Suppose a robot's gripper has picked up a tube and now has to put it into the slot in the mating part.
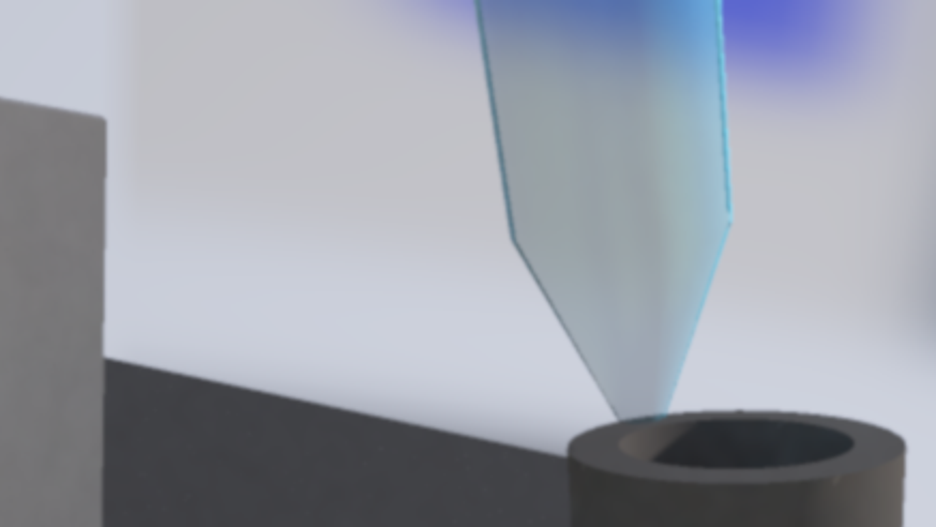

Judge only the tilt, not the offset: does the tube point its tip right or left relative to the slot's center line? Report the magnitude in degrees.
3° right
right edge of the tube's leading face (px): [666, 411]
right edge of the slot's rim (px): [853, 440]
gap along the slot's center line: 2.2 mm
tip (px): [641, 413]
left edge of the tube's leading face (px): [615, 415]
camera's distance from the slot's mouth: 10.2 cm
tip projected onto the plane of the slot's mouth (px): [642, 439]
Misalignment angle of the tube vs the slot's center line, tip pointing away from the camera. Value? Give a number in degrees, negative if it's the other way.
11
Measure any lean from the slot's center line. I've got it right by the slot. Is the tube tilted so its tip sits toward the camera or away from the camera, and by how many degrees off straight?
Tip away from the camera, 11°
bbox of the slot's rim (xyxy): [619, 418, 854, 469]
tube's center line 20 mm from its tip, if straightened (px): [632, 158]
